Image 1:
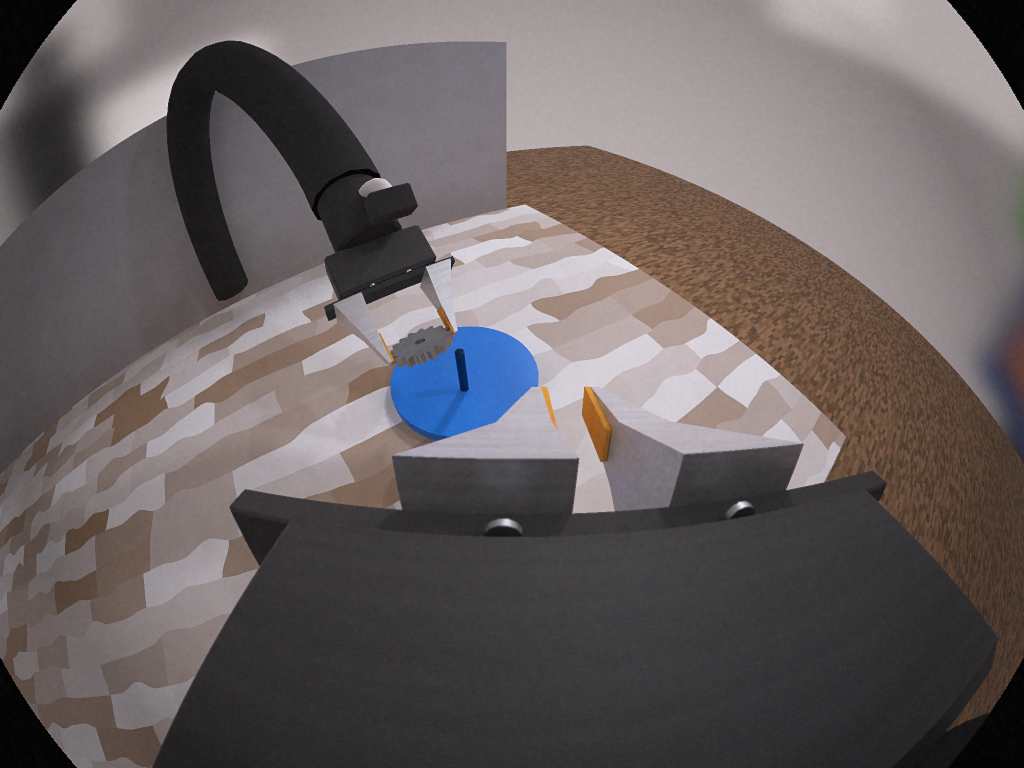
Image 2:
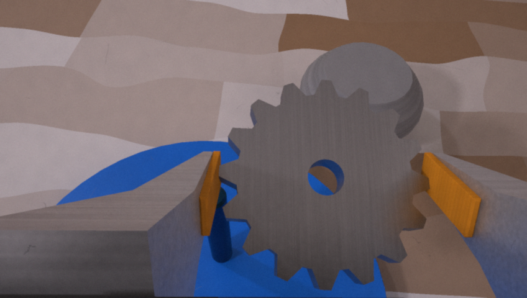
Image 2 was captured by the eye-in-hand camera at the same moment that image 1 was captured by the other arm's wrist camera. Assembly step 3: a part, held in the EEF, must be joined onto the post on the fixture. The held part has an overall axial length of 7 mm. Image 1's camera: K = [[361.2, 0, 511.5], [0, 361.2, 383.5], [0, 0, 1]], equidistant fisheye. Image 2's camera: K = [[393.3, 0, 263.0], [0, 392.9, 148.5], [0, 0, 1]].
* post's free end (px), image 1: [459, 351]
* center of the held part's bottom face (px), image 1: [422, 349]
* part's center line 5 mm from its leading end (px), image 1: [420, 344]
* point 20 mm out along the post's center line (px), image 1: [457, 333]
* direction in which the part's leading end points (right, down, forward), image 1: [0.23, 0.80, 0.55]
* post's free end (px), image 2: [212, 195]
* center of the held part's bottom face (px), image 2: [320, 182]
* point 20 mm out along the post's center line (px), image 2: [206, 160]
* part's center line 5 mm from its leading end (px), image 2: [324, 179]
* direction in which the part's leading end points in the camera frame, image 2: [-0.07, 0.28, 0.96]
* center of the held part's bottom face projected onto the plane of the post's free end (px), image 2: [312, 210]
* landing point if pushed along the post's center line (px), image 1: [426, 363]
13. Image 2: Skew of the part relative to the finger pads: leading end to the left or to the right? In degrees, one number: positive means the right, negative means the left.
-4
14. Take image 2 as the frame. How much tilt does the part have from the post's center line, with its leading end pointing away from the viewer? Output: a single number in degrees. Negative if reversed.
19
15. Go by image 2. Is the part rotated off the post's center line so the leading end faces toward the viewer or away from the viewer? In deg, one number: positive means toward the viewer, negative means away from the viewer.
-19
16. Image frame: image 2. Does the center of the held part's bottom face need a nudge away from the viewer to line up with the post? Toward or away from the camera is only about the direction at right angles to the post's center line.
yes
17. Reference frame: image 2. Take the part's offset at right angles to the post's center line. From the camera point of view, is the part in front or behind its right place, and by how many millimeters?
In front, 3.3 mm
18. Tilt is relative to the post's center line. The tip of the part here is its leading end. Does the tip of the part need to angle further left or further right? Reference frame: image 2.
Further right
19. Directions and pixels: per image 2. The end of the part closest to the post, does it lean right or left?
It leans left.
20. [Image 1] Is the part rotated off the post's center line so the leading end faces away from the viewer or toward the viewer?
toward
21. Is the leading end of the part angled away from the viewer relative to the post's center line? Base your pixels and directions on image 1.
no
